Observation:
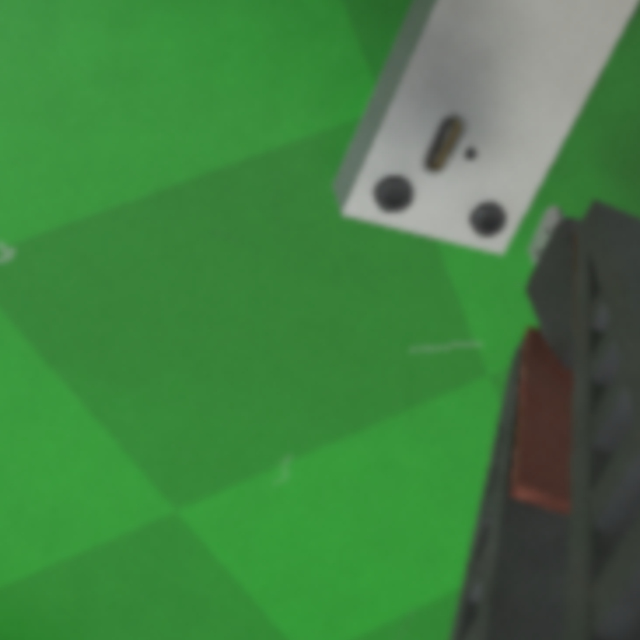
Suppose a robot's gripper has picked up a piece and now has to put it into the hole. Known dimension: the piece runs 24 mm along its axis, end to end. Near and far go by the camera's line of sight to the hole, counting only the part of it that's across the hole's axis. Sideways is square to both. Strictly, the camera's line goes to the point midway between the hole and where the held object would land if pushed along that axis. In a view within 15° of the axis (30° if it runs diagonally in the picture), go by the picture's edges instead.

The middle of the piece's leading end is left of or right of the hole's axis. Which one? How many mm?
right, 6.0 mm
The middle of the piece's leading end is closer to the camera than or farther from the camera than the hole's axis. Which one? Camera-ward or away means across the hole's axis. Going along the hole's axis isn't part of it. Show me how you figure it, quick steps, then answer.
Tip at [545, 231], hole at [443, 145]
Gap along the axis ≈ 13.7 mm
Pushed straight in, it lands at [514, 182]
Its miss has a component of 67.8 px farther from the camera
Scale that way ≈ 5.77 px/mm
Offset = 67.8 / 5.77 = 11.8 mm
So: farther
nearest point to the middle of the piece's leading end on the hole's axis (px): [470, 193]
